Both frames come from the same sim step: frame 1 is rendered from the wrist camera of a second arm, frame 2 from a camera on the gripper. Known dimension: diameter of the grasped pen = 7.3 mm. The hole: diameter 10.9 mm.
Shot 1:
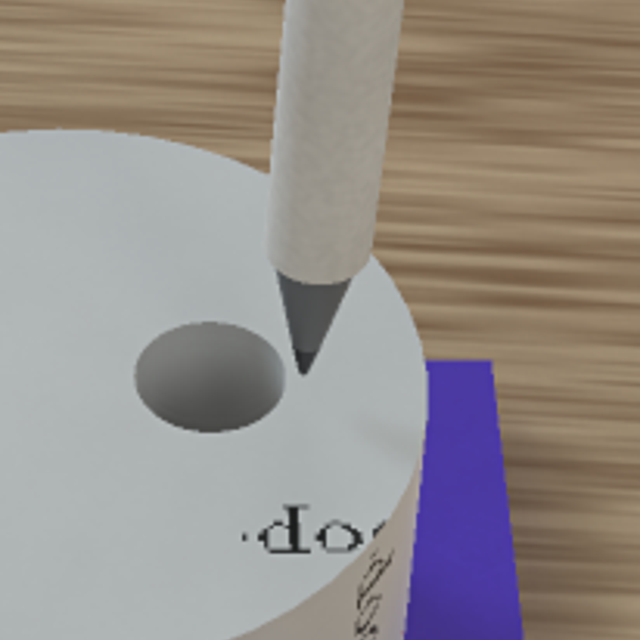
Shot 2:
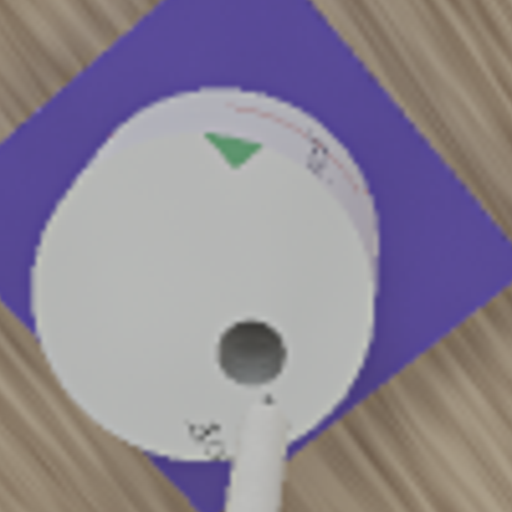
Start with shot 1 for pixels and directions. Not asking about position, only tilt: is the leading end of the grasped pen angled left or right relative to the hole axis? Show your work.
Leading end at (303, 371)
20 mm back along its center line: (326, 163)
If it were straight, that would be at (315, 163)
The difference has a component of 10.9 px right
At about 15.3 px/mm, that's 10.9 / 15.3 = 0.7 mm
Its tail end leans asin(0.7 / 20) = 2° that way, so its leading end points left
=> left
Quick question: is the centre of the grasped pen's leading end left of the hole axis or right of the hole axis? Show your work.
Leading end at (303, 371), hole at (210, 376)
Gap along the axis ≈ 2.6 mm
Pushed straight in, it lands at (301, 396)
Its miss has a component of 92.4 px right
Scale that way ≈ 14.05 px/mm
Offset = 92.4 / 14.05 = 6.6 mm
=> right
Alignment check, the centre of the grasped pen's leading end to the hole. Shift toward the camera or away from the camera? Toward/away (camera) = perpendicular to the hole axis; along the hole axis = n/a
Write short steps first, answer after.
Shot 1: leading end at (303, 371), hole at (210, 376)
Shot 2: leading end at (267, 396), hole at (251, 353)
Let g be the gap along the axis, d the offset away from shot 1's camera, and s the offset to the right in shot 1
s ≈ 6.6 mm
In shot 1 it looks 0.5 mm out along the axis: 0.68 g + 0.73 d - 0.02 s = 0.5
In shot 2 it looks 5.9 mm out along the axis: 0.31 g - 0.74 d + 0.59 s = 5.9
Solving: g = 2.6 mm, d = -1.6 mm
=> away
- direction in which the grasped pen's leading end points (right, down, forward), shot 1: [-0.03, 0.65, 0.76]
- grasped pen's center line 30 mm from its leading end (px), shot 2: (258, 470)
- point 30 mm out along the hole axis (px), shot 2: (234, 417)
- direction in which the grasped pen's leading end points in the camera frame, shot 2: [-0.02, -0.37, 0.93]
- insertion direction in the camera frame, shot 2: [0.00, -0.34, 0.94]
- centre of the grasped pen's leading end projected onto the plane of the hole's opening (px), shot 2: (269, 391)
